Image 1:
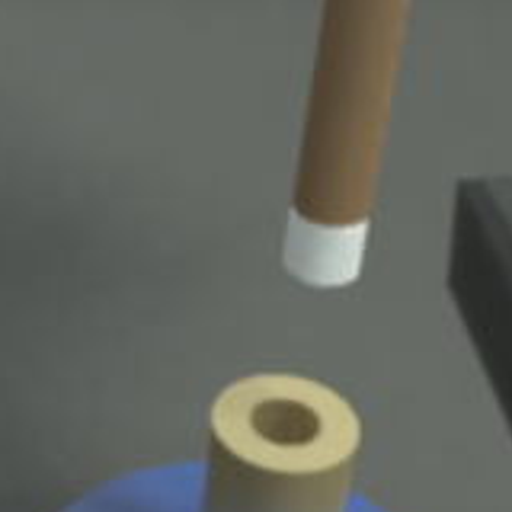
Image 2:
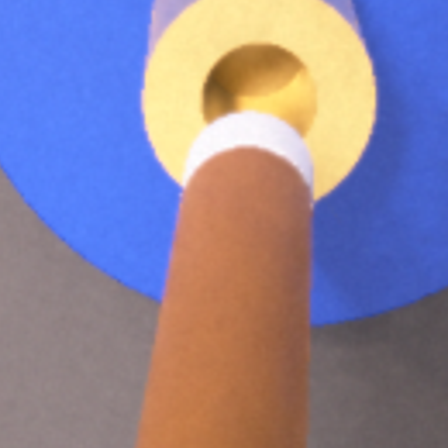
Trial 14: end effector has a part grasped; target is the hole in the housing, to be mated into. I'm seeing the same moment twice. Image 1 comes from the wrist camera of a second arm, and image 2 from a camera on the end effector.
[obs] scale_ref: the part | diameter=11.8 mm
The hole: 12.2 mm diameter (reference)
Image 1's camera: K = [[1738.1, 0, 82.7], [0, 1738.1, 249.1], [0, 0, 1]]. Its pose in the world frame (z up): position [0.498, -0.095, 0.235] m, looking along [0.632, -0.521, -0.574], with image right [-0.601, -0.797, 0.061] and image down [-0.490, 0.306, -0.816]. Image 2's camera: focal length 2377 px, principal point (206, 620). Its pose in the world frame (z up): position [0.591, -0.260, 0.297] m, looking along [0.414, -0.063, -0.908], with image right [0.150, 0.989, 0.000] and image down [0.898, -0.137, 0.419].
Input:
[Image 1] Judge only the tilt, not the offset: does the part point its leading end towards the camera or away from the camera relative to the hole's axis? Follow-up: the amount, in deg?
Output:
towards, 4 degrees
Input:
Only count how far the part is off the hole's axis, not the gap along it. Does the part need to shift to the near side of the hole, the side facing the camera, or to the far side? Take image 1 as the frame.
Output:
near
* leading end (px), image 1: (319, 270)
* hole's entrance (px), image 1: (285, 422)
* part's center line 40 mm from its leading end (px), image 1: (360, 34)
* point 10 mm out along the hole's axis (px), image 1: (293, 375)
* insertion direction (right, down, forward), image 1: [-0.06, 0.82, 0.57]
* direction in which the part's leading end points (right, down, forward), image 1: [-0.08, 0.85, 0.52]
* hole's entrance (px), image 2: (259, 101)
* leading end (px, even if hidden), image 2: (250, 171)
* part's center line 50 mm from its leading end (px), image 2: (229, 373)
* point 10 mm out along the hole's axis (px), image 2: (261, 123)
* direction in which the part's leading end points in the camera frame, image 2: [0.05, -0.47, 0.88]
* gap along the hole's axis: 30.8 mm
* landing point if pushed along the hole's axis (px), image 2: (245, 98)
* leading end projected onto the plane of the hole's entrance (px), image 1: (293, 420)
